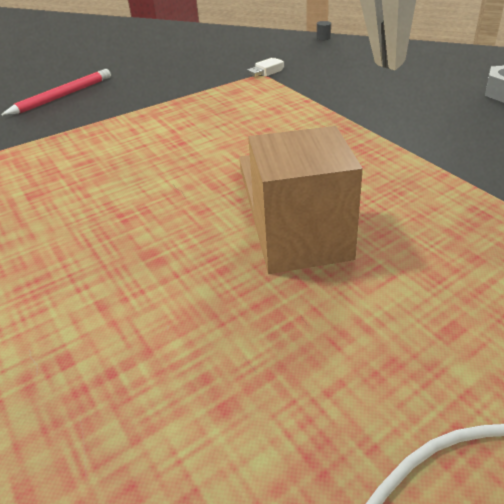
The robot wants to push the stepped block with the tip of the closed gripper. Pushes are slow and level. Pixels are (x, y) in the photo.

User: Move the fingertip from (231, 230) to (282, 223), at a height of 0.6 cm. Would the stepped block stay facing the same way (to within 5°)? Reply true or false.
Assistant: true
